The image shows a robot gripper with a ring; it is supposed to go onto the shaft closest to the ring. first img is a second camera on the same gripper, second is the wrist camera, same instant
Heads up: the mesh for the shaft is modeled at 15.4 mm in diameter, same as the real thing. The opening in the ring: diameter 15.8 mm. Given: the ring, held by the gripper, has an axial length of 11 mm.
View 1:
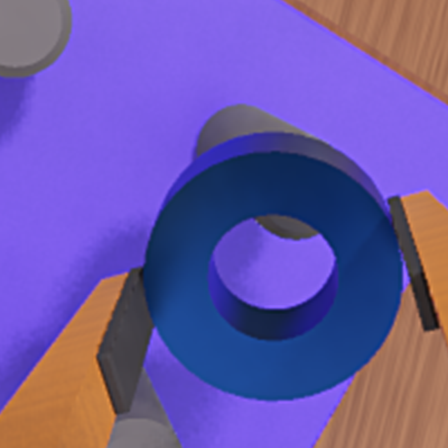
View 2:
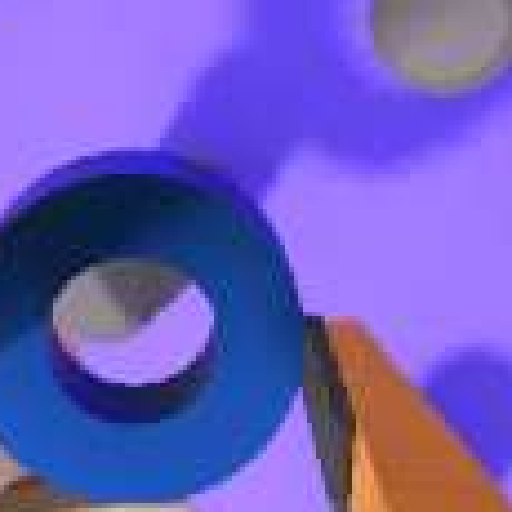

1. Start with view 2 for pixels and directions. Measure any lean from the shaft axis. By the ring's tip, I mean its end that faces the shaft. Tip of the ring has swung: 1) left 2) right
1
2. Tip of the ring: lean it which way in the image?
Right
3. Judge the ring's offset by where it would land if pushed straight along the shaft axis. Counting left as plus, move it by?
9 mm
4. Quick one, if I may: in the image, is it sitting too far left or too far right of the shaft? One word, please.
right
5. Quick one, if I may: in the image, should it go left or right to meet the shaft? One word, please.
left
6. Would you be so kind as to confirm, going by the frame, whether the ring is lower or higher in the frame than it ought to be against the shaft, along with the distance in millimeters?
Higher, 2 mm
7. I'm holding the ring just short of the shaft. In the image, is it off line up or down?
up
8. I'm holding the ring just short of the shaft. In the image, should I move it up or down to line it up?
down
